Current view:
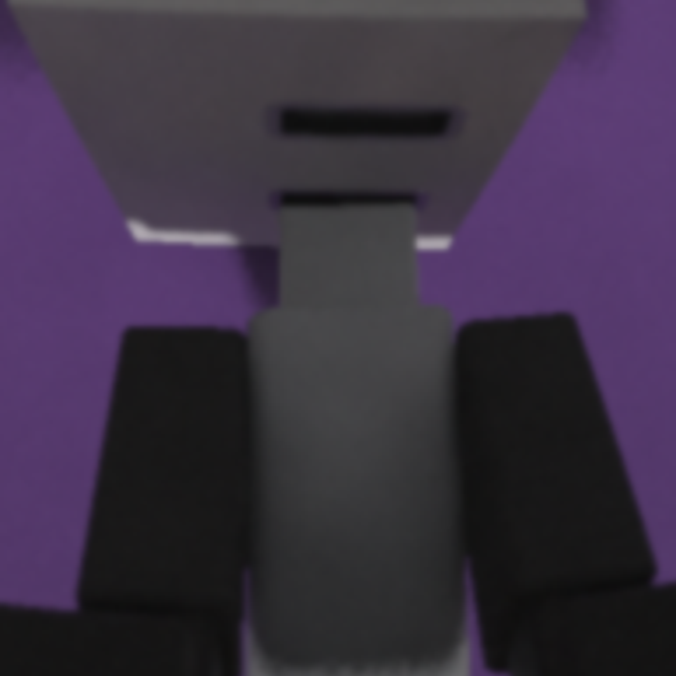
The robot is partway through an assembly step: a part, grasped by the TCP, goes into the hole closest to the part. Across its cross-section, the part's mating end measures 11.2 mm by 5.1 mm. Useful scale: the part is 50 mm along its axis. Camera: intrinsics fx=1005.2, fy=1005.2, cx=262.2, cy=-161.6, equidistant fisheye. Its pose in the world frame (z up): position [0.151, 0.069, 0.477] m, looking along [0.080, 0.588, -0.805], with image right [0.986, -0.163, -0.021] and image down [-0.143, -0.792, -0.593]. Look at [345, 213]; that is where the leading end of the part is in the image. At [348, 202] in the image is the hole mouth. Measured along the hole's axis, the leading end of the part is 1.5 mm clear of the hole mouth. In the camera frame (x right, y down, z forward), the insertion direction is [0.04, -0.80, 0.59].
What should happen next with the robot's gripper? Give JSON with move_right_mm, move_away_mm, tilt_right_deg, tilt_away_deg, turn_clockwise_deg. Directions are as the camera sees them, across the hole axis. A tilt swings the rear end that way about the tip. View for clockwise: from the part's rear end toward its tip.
{"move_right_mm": 0.2, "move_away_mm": 1.5, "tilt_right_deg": -3, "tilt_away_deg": 2, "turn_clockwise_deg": 0}

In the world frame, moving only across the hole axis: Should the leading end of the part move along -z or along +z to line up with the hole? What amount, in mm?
1.5 mm -z

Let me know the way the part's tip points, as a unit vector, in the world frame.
[0.16, 0.99, -0.04]

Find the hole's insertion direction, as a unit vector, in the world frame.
[0.20, 0.98, 0.00]

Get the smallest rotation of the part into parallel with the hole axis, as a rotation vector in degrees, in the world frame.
[2, -1, -2]
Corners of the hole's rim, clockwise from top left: [280, 191], [419, 193], [411, 210], [281, 208]
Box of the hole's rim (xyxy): [280, 191, 419, 210]
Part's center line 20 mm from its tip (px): [352, 447]
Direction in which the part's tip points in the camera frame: [0.00, -0.78, 0.63]
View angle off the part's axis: 73 degrees
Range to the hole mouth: 8.9 cm
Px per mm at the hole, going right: 11.6
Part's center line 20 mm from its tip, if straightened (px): [341, 447]
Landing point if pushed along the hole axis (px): [345, 197]
